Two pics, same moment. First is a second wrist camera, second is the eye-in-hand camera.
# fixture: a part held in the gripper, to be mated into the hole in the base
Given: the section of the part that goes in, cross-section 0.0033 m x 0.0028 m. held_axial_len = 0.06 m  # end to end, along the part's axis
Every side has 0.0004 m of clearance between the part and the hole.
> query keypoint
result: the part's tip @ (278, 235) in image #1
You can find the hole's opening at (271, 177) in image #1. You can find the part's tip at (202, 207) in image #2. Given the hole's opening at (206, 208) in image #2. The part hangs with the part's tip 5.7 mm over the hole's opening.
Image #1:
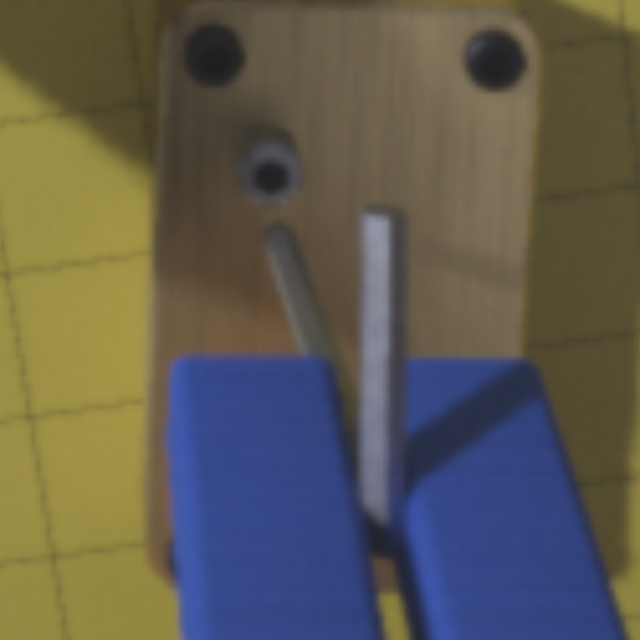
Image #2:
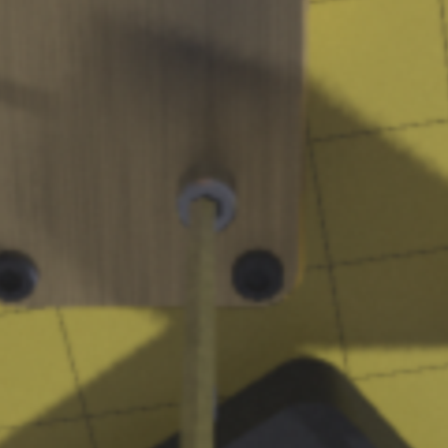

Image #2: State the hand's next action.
Tilt the part's back end 12° to the near side, pivoting on its tip. Move the part 3 mm to the far side. Then push it straight in.
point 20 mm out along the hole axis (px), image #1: (296, 287)
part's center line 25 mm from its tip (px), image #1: (312, 331)
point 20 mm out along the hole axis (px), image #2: (201, 306)
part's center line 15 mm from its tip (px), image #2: (200, 307)
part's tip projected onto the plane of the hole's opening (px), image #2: (203, 183)
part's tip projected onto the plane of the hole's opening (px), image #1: (271, 206)
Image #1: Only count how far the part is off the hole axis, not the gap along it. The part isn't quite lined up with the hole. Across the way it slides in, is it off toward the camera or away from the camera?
away
